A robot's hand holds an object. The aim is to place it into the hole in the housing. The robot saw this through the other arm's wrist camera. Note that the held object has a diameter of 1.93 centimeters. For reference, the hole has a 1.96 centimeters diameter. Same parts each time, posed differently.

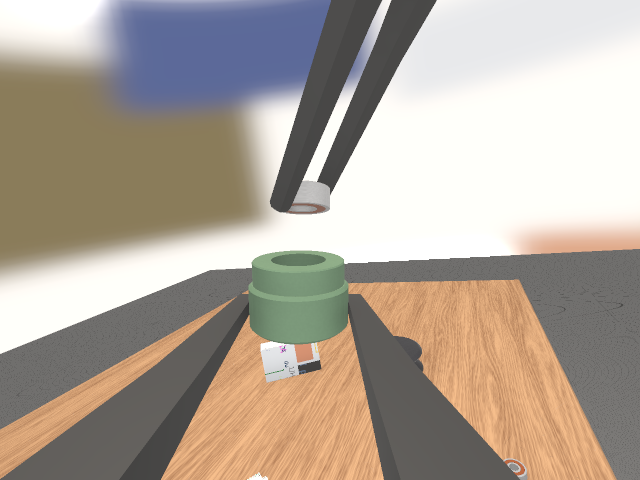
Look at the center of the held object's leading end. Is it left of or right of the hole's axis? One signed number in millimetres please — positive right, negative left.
1.3
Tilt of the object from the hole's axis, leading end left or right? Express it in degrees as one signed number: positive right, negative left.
-1.2
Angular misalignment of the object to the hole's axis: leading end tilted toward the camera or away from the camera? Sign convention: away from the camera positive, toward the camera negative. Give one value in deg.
-16.5
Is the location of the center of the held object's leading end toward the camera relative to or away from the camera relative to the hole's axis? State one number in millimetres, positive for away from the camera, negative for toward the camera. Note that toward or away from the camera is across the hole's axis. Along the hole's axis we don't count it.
-3.3

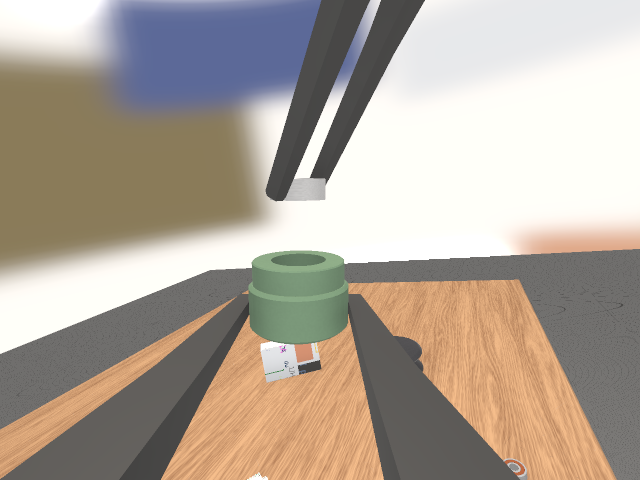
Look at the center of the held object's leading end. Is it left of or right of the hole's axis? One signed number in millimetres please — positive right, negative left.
0.0
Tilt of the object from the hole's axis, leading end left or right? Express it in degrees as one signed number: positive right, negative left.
0.0
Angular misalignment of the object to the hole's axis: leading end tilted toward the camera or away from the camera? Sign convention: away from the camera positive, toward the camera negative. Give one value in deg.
0.0
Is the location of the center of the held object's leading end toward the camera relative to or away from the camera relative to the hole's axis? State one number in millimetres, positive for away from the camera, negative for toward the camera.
0.0

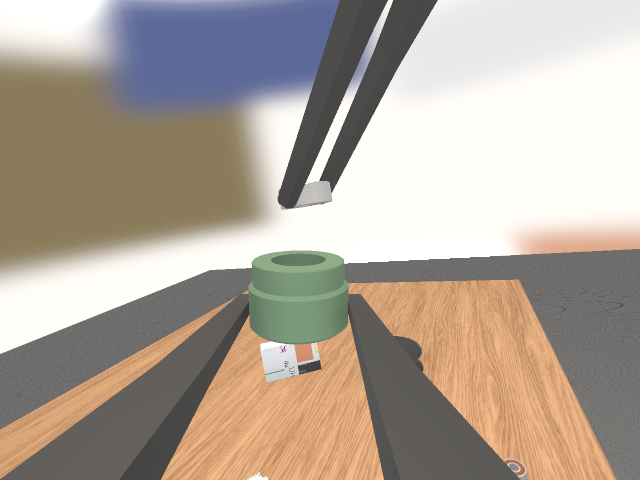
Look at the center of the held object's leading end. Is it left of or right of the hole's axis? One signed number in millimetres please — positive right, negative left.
3.2
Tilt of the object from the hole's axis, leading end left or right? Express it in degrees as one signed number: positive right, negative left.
9.0
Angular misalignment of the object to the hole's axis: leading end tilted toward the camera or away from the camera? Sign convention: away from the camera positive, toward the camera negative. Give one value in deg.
-6.6
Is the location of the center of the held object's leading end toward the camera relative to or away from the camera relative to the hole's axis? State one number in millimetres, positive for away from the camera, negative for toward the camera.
6.5

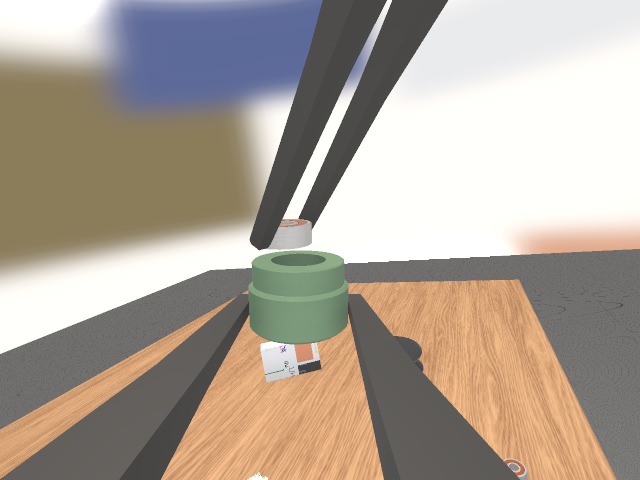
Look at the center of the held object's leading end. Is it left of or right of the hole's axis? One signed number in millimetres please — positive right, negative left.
-4.9
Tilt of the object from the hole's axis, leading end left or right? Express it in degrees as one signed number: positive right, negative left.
1.5
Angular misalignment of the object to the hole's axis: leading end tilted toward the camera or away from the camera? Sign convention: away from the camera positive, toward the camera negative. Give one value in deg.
2.4
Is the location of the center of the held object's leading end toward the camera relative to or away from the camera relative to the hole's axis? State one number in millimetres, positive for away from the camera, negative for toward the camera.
-1.6

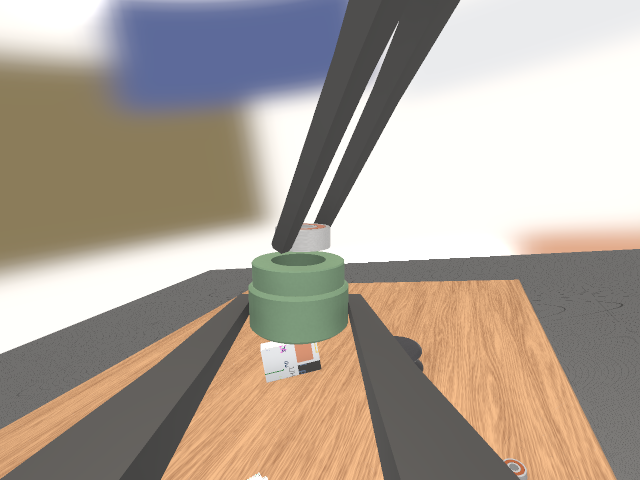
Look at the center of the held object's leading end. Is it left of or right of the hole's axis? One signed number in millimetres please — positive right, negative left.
1.6
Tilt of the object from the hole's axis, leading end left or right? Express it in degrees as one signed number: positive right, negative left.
0.0
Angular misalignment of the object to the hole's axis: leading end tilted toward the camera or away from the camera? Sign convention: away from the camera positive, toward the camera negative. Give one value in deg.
0.0
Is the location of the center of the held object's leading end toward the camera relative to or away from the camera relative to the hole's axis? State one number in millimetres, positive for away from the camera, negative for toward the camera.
-1.6
